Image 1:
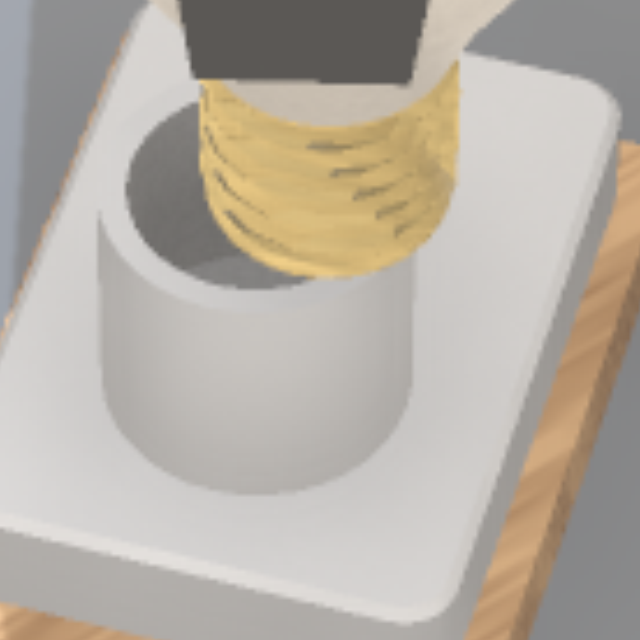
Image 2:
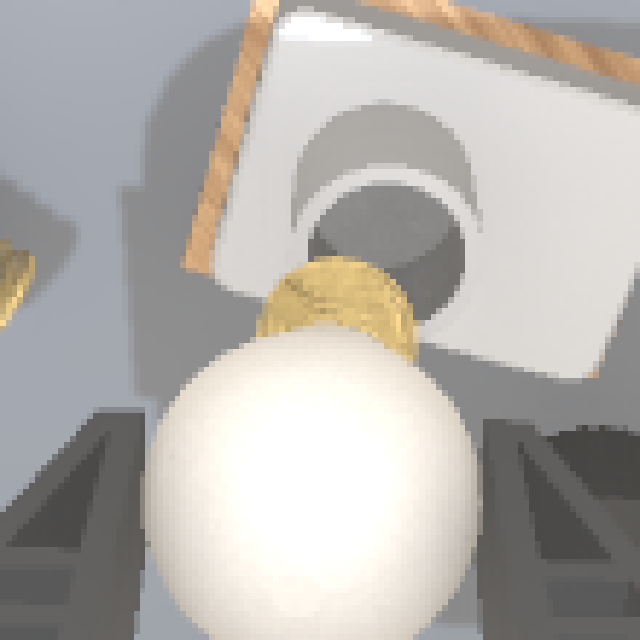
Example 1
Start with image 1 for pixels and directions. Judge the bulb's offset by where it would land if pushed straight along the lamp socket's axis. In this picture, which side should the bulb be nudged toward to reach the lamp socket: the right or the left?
It should be nudged toward the left.
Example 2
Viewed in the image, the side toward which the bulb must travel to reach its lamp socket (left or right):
Left
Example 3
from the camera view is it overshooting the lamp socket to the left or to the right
to the right
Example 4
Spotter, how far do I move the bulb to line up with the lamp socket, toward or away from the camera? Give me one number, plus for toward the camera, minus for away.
-5 mm
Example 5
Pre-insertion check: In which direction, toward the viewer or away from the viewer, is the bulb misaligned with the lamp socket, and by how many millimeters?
Toward the viewer, 5 mm
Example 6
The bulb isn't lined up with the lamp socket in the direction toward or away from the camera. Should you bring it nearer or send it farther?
Farther
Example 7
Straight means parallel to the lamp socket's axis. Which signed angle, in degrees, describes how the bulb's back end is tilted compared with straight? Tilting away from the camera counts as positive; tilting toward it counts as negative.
-4°
